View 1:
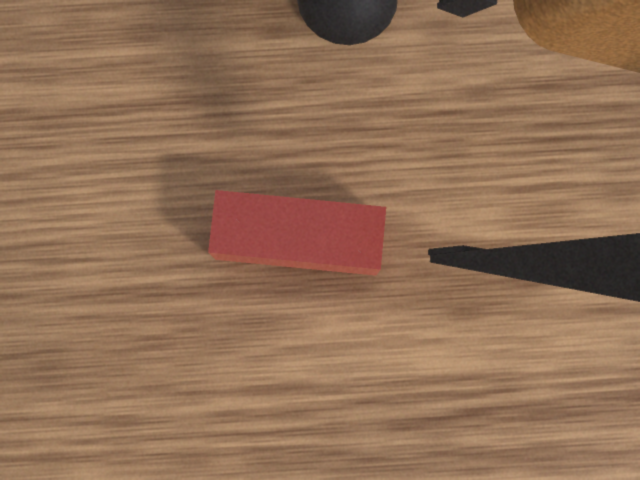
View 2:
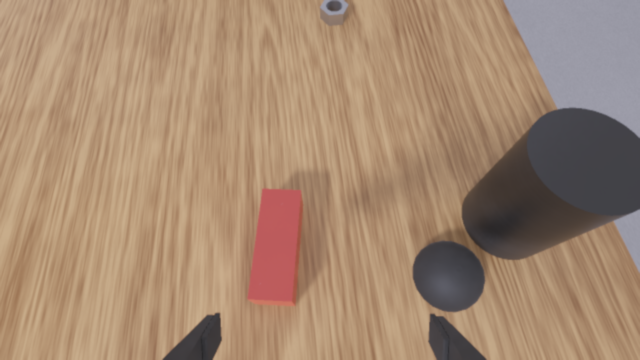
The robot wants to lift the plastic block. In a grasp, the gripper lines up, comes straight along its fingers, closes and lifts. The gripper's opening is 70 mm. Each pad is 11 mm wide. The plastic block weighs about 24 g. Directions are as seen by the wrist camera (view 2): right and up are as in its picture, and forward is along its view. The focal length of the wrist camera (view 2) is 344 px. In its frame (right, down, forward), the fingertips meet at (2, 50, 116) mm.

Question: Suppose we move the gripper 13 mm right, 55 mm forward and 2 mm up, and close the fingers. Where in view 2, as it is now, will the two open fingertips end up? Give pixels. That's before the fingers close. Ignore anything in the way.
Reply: (279, 275) and (420, 276)

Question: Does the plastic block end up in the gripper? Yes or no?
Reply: No

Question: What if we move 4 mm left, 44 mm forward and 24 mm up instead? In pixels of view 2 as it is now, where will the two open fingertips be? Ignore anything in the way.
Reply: (241, 234) and (390, 234)

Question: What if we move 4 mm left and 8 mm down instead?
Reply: (209, 351) and (416, 352)

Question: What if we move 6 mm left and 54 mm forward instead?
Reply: (240, 280) and (381, 280)
